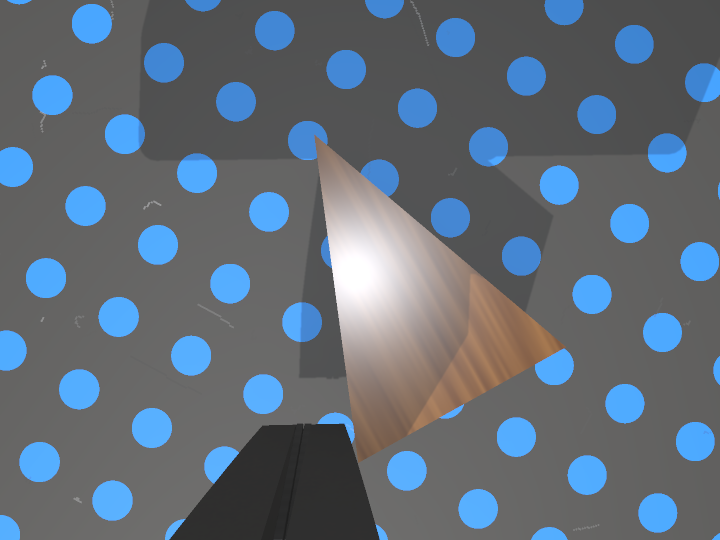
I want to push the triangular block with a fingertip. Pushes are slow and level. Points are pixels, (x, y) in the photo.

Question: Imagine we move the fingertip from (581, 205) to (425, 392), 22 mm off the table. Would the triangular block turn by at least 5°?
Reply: Yes.
